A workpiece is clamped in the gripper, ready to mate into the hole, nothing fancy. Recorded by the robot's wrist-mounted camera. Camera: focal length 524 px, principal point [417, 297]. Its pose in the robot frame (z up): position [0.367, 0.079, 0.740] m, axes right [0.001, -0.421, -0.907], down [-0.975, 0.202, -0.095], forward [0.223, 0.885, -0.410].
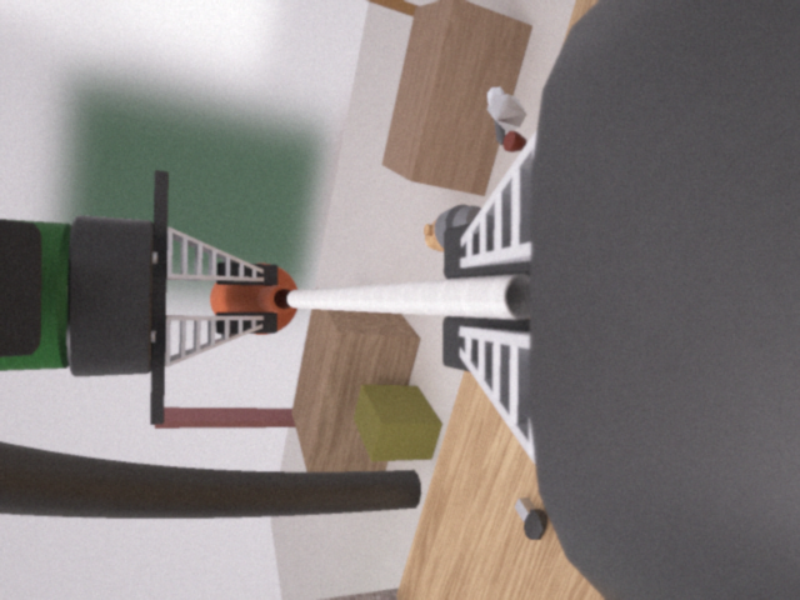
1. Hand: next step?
It's lined up and straight, so slide it straight in.
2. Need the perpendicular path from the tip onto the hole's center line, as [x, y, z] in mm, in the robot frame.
[0.1, 0.0, -0.8]
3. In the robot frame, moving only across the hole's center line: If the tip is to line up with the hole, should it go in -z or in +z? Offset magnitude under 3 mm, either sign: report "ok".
ok
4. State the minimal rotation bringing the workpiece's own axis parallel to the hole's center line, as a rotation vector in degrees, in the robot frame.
[0, 0, 0]
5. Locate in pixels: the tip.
[296, 298]
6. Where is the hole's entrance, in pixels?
[284, 298]
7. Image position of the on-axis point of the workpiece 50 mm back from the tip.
[331, 298]
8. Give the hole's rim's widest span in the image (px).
21 px
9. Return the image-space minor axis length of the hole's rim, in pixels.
21 px
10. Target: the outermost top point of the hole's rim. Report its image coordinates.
[284, 288]
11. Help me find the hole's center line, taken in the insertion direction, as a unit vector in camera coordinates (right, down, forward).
[-0.45, 0.00, 0.89]
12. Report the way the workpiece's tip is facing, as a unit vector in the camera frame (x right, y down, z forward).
[-0.45, 0.00, 0.89]
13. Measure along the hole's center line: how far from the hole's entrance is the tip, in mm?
Unclear when looking along the axis: probably 14 to 41 mm. A look from the side would help.
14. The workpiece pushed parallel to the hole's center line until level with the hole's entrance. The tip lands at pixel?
[282, 298]
